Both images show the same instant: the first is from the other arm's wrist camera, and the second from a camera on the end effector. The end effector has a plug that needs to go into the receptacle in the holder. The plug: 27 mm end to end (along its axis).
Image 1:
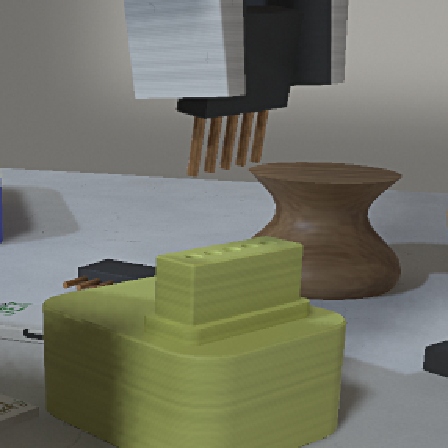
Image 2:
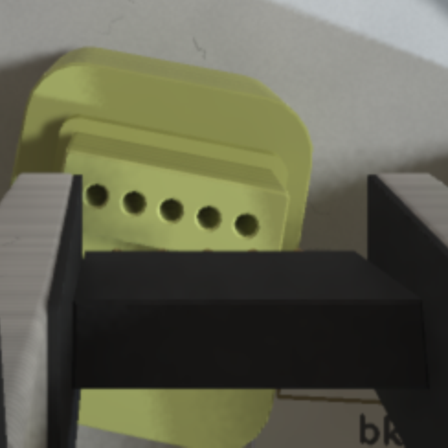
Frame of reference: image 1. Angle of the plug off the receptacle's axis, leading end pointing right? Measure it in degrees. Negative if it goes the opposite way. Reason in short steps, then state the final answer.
Leading end at (224, 168)
20 mm back along its center line: (242, 53)
If it were straight, that would be at (229, 50)
The difference has a component of 13.3 px right
At about 5.74 px/mm, that's 13.3 / 5.74 = 2.3 mm
Its tail end leans asin(2.3 / 20) = 7° that way, so its leading end points left
Answer: -7

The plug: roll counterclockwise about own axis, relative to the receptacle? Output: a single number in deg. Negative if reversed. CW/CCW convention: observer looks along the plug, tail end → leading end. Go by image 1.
11

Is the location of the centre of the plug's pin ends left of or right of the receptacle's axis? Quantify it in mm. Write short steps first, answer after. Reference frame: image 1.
Leading end at (224, 168), receptacle at (232, 249)
Gap along the axis ≈ 15.5 mm
Pushed straight in, it lands at (221, 252)
Its miss has a component of 10.6 px left
Scale that way ≈ 5.25 px/mm
Offset = 10.6 / 5.25 = 2.0 mm
Answer: 2.0 mm left

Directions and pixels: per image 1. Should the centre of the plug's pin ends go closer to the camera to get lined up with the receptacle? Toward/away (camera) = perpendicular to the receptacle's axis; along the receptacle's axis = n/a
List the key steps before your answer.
Image 1: leading end at (224, 168), receptacle at (232, 249)
Image 2: leading end at (207, 258), receptacle at (170, 210)
Let g be the gap along the axis, d the offset away from image 1's camera, and s the offset to the right in image 1
s ≈ -2.0 mm
In image 1 it looks 14.5 mm out along the axis: 0.98 g + 0.21 d = 14.5
In image 2 it looks 3.5 mm across the axis (right is positive): -0.89 d - 0.45 s = 3.5
Solving: g = 15.4 mm, d = -2.9 mm
Answer: no

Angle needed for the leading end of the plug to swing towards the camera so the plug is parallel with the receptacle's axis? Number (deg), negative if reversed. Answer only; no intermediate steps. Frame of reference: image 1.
6

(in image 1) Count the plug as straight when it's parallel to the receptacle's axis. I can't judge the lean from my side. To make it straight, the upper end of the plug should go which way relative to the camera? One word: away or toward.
away

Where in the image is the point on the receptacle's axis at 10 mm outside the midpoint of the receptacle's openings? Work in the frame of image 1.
(234, 196)

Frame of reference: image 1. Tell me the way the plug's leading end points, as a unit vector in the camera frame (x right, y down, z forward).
[-0.13, 0.87, 0.48]

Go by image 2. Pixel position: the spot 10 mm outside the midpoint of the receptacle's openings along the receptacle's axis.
(173, 238)

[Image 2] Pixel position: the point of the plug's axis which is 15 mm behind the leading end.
(226, 297)

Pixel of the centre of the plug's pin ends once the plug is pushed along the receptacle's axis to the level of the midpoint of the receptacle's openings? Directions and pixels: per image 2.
(197, 211)
